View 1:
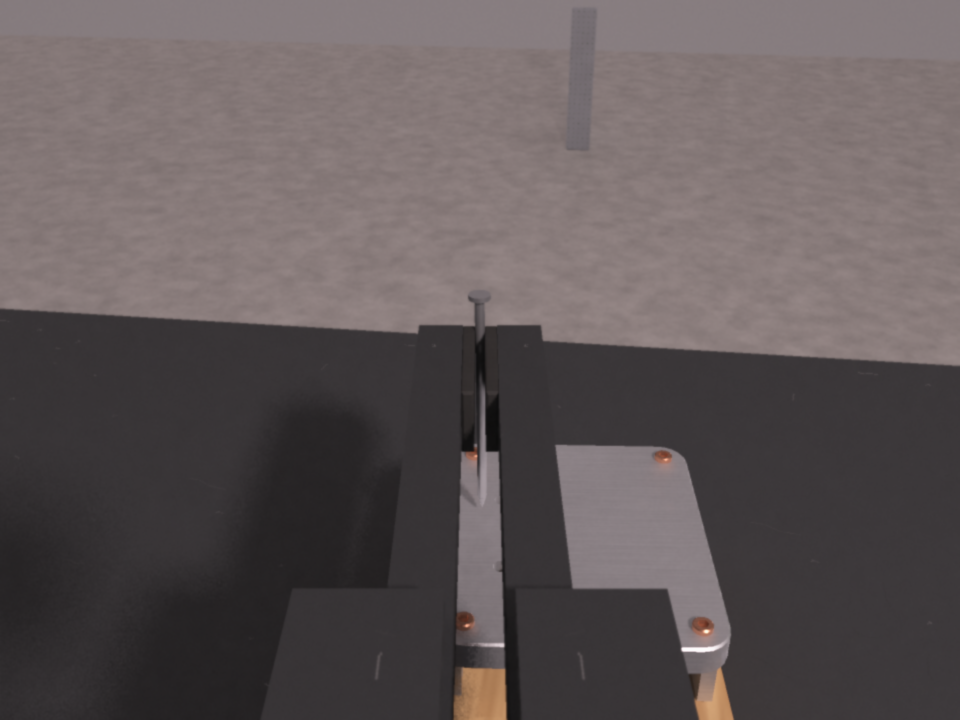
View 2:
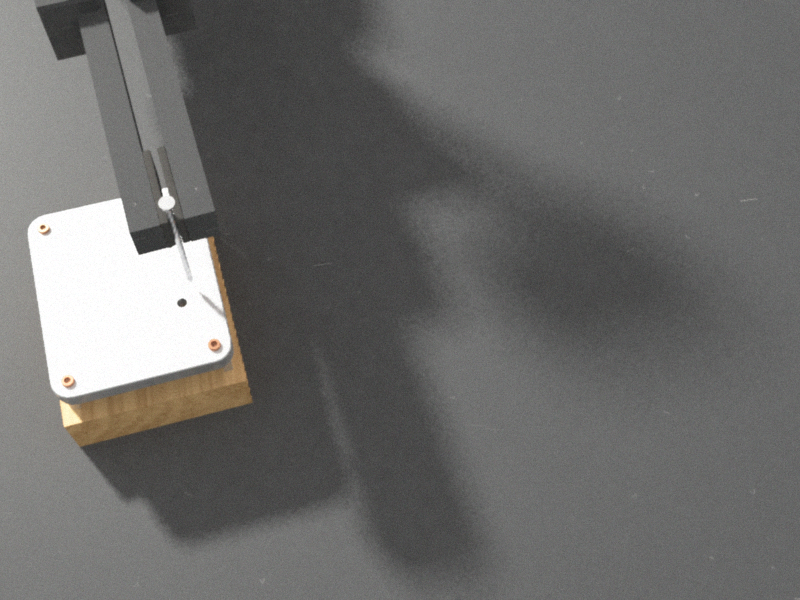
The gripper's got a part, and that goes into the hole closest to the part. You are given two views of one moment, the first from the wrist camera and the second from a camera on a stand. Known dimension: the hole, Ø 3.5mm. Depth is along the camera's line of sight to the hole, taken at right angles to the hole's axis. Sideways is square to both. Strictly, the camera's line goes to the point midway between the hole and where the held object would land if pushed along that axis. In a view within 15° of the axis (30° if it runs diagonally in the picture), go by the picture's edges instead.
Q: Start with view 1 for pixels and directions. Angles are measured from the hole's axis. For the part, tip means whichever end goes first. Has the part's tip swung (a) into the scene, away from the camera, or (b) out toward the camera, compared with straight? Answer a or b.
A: b

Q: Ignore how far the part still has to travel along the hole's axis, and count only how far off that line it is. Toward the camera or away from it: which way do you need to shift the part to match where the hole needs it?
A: Away

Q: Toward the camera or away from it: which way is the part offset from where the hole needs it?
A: Toward

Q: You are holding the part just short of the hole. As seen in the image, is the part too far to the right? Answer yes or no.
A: No

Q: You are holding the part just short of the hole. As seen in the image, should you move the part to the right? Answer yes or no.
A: Yes

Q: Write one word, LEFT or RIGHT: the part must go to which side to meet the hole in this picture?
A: RIGHT
